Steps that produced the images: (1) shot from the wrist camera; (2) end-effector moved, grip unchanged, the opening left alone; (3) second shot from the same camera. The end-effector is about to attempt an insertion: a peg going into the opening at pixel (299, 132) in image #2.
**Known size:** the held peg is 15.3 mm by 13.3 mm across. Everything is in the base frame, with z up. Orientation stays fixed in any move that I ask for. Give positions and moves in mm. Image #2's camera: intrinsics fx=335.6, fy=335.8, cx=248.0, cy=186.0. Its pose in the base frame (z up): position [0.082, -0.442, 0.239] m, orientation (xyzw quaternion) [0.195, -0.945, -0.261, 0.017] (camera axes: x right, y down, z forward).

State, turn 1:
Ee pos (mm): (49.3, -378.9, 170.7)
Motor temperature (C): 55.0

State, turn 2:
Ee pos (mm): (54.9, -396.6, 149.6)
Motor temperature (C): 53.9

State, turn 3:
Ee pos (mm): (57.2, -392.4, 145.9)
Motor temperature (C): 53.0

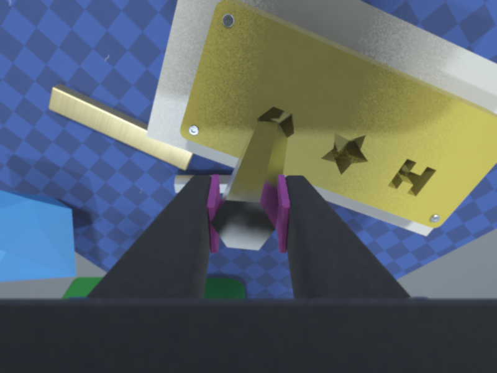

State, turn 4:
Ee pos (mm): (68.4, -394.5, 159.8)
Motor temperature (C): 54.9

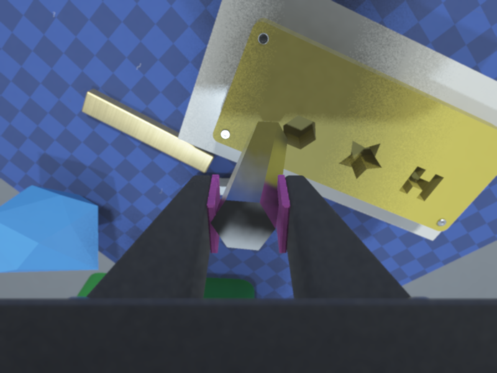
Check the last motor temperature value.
54.9 C
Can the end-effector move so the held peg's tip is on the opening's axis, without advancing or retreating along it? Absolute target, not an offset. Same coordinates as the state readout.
(53.4, -394.6, 159.8)
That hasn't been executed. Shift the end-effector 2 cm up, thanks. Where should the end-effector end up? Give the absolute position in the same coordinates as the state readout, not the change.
(68.4, -394.5, 179.8)
